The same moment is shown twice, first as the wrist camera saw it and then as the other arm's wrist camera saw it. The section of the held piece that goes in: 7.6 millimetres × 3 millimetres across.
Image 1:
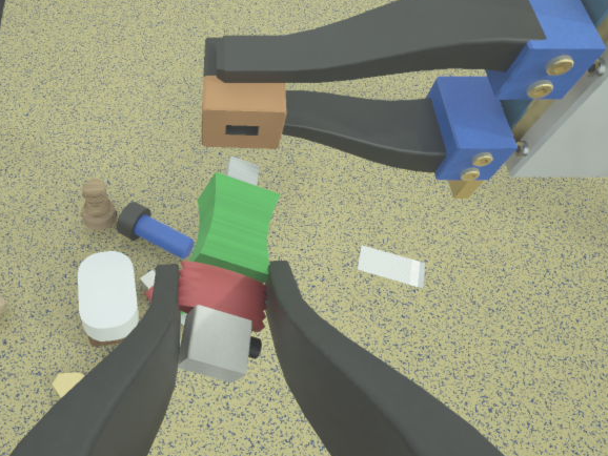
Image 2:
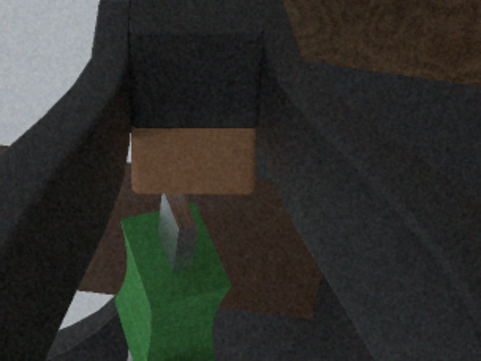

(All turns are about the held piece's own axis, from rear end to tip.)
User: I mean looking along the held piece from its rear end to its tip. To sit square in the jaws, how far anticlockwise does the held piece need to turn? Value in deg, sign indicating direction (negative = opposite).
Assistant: 20
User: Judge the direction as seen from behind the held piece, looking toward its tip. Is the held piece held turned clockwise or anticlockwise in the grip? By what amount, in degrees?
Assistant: 20° clockwise
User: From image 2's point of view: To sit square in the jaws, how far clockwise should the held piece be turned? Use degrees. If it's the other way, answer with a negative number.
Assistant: 20
